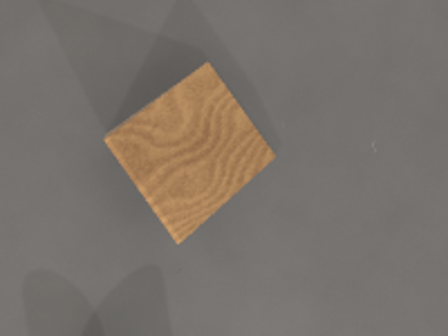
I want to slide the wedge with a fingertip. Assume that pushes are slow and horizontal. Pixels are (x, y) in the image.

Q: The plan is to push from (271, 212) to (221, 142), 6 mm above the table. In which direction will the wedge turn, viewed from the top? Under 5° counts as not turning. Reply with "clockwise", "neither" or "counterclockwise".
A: counterclockwise
